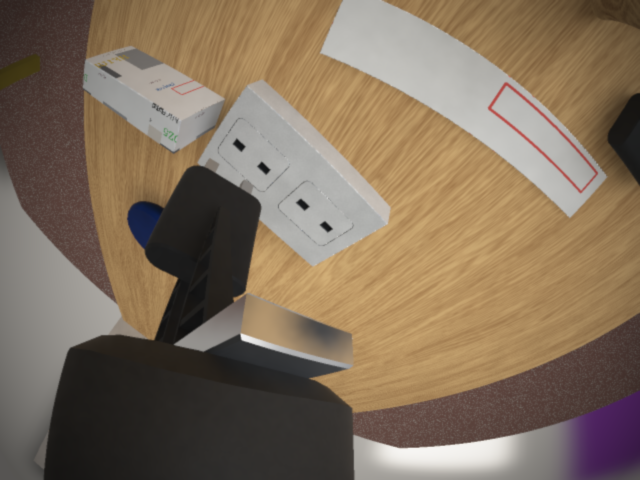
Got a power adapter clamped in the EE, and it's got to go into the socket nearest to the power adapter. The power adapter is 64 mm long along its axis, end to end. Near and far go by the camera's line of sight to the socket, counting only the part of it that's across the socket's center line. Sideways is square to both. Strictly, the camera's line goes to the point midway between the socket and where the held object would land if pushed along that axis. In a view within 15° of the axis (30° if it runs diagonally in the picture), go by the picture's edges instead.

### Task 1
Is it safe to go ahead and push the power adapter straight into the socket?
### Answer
Not yet. Tilt the power adapter's tail end 16° up in the image and 9° away from the camera, pivoting on its leading end. Move the power adapter 1 mm down in the image and 8 mm away from the camera. Then push it straight in.
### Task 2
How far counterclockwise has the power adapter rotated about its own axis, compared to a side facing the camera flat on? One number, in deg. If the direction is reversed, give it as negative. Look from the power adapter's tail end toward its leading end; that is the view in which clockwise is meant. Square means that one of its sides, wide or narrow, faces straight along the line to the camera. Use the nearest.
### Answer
-13
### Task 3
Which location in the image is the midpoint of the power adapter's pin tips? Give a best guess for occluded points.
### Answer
[230, 173]
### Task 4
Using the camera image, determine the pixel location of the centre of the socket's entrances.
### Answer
[251, 156]
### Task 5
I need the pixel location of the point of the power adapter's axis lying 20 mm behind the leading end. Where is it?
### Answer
[220, 197]
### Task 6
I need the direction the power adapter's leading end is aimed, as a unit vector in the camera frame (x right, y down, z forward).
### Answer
[0.00, -0.76, 0.65]
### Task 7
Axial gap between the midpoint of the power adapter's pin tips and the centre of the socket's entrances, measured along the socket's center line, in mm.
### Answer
32 mm
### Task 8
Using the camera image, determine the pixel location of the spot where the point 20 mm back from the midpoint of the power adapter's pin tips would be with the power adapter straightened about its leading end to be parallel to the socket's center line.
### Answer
[209, 193]
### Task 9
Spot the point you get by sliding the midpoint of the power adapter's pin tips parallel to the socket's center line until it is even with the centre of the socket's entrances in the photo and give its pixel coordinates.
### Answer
[258, 149]
